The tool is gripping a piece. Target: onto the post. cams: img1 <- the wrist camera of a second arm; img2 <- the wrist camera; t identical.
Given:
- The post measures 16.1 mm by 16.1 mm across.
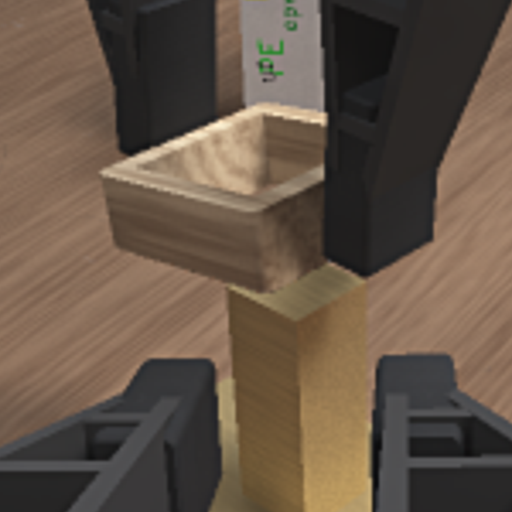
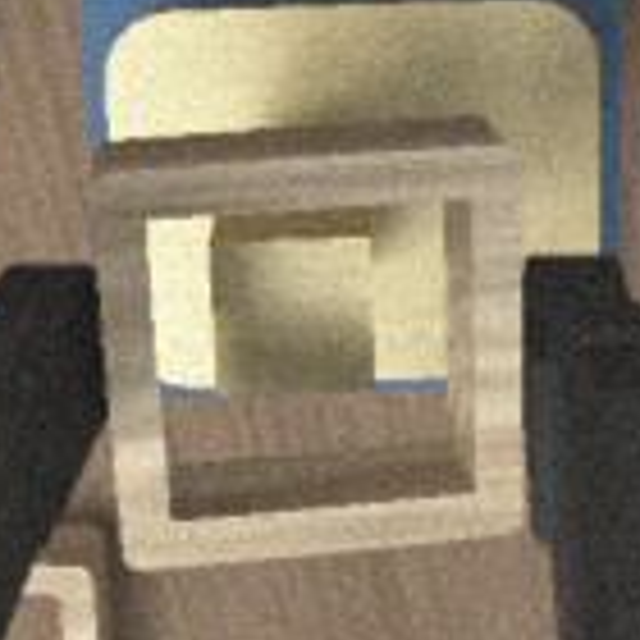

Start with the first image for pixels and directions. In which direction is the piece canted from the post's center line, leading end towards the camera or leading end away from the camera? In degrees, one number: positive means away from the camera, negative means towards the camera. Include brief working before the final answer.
Leading end at (270, 227)
10 mm back along its center line: (261, 167)
If it were straight, that would be at (267, 169)
The difference has a component of 3.1 px away from the camera
At about 2.86 px/mm, that's 3.1 / 2.86 = 1.1 mm
Its back end leans asin(1.1 / 10) = 6° that way, so its leading end points towards the camera
Answer: -6
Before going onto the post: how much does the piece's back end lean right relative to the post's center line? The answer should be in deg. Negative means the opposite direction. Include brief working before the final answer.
Leading end at (270, 227)
10 mm back along its center line: (261, 167)
If it were straight, that would be at (267, 169)
The difference has a component of 6.2 px left
At about 6.54 px/mm, that's 6.2 / 6.54 = 0.9 mm
Its back end leans asin(0.9 / 10) = 5° that way, so its leading end points right
Answer: -5
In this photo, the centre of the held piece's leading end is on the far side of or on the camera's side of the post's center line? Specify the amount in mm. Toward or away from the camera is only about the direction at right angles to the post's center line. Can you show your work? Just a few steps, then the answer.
The first image: leading end at (270, 227), post at (296, 283)
The second image: leading end at (300, 317), post at (292, 318)
Let g be the gap along the axis, d the offset away from the first image's camera, and s the offset to the right in the first image
s ≈ -3.7 mm
In the first image it looks 9.0 mm out along the axis: 0.86 g + 0.51 d + 0.01 s = 9.0
In the second image it looks 0.7 mm across the axis (right is positive): 0.81 d - 0.59 s = 0.7
Solving: g = 11.6 mm, d = -1.8 mm
Answer: 1.8 mm to the camera's side
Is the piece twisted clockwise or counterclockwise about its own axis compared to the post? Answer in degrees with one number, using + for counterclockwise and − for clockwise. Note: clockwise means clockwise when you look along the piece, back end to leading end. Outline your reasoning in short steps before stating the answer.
Across its leading end, its midline runs from (183, 270) to (348, 188)
Matched to the post, that would run from (183, 270) to (348, 188)
So it's rolled about 0°
Answer: 0
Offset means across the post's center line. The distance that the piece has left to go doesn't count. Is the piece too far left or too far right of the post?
left
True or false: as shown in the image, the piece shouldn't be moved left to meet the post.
True
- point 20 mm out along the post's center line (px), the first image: (291, 172)
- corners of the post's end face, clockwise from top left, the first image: (225, 286), (295, 249), (366, 281), (296, 321)
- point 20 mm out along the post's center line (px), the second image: (285, 389)
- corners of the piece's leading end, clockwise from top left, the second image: (89, 139), (488, 112), (493, 477), (121, 511)
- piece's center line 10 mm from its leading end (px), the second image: (314, 353)
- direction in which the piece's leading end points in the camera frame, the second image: [-0.18, -0.27, 0.95]
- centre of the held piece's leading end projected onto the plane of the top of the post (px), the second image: (303, 279)
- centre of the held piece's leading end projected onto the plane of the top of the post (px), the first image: (273, 290)
